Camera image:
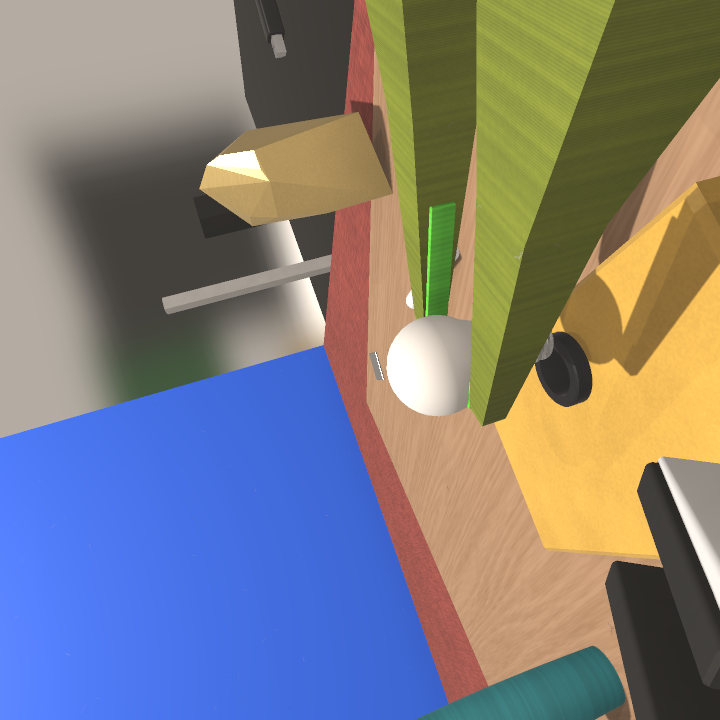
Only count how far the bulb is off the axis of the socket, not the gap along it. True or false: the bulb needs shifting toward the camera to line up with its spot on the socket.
False

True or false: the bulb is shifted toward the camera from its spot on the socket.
True

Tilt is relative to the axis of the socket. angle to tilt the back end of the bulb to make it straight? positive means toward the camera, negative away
-2°

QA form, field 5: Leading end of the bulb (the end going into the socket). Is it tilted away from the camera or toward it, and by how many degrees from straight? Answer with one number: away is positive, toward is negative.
2°

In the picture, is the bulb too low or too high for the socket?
It's too high in the picture.

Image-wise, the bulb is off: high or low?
High
